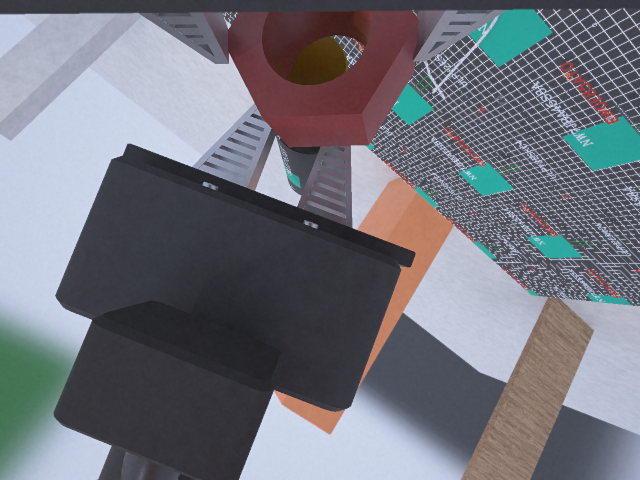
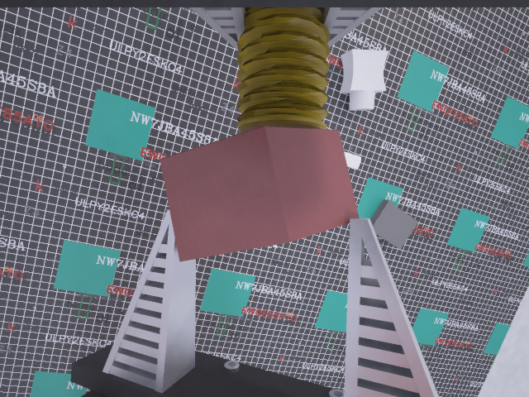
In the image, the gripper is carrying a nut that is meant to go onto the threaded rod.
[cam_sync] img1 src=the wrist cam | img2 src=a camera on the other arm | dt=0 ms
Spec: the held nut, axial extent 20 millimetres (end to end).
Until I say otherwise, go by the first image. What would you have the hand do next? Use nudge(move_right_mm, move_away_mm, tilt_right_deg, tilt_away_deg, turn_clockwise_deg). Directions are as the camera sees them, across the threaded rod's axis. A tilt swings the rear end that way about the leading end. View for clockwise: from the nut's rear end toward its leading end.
nudge(-6.5, 7.3, 14, 0, 0)
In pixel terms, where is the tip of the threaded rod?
x=309, y=65
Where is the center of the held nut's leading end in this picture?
x=331, y=78
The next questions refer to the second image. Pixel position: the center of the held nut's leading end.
x=247, y=155
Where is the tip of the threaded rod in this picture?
x=281, y=132
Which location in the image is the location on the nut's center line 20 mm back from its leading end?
x=265, y=235
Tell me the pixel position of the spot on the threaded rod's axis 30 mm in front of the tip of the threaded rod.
x=280, y=247
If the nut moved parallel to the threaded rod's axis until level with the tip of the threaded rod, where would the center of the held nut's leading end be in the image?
x=248, y=128
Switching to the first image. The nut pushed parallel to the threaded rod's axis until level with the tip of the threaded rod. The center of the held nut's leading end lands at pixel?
x=330, y=90
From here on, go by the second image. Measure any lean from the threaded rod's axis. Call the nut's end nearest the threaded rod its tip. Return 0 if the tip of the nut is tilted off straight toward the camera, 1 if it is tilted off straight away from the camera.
1
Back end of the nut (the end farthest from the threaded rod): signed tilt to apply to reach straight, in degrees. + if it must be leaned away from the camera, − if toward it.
5°
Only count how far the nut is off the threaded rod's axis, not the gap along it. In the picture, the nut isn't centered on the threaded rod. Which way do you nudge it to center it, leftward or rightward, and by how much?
Rightward, 8.5 mm
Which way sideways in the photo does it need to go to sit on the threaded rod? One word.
right
